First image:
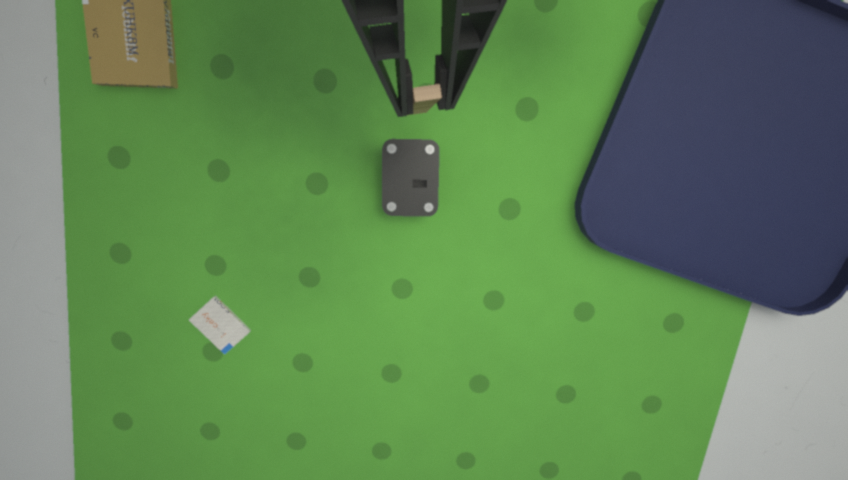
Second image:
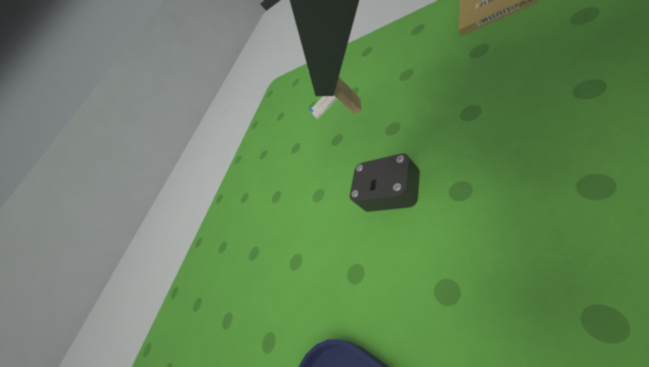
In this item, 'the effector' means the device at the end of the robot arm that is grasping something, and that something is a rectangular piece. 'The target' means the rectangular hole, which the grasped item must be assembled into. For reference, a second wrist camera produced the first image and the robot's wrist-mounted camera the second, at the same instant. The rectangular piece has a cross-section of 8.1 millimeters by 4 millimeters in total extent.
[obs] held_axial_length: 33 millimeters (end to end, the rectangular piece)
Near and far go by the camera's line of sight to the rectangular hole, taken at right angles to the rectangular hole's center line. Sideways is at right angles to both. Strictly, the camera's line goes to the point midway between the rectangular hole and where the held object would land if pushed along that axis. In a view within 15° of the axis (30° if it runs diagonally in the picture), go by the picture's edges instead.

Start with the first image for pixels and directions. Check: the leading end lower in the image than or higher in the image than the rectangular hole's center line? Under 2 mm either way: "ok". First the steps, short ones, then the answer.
Leading end at (415, 108), rectangular hole at (419, 183)
Gap along the axis ≈ 66.3 mm
Pushed straight in, it lands at (418, 127)
Its miss has a component of 56.5 px up in the image
Scale that way ≈ 1.83 px/mm
Offset = 56.5 / 1.83 = 30.9 mm
Final answer: higher

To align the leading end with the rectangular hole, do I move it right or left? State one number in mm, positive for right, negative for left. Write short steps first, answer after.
Leading end at (415, 108), rectangular hole at (419, 183)
Gap along the axis ≈ 66.3 mm
Pushed straight in, it lands at (418, 127)
Its miss has a component of 1.4 px left
Scale that way ≈ 1.79 px/mm
Offset = 1.4 / 1.79 = 0.8 mm
Final answer: 0.8

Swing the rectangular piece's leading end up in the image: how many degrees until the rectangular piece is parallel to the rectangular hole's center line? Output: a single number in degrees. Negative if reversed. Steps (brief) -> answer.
Leading end at (415, 108)
30 mm back along its center line: (426, 94)
If it were straight, that would be at (414, 93)
The difference has a component of 0.6 px down in the image
At about 3.46 px/mm, that's 0.6 / 3.46 = 0.2 mm
Its tail end leans asin(0.2 / 30) = 0° that way
Final answer: 0

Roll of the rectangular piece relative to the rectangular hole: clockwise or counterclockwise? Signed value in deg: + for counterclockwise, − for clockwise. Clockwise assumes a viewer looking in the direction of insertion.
10

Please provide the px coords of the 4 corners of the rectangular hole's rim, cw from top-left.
(412, 179), (427, 179), (427, 187), (412, 187)

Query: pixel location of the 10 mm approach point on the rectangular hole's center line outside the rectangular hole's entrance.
(419, 184)

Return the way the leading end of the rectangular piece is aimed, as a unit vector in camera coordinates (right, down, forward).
[-0.13, -0.19, 0.97]

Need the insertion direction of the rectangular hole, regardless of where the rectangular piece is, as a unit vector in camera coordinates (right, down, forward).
[0.00, -0.18, 0.98]

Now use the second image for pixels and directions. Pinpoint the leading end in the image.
(357, 106)

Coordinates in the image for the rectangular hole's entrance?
(373, 184)

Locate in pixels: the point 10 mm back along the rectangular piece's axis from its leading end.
(345, 94)

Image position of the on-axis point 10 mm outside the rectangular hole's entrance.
(365, 177)

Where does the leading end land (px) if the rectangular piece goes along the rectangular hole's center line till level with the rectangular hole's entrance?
(416, 175)
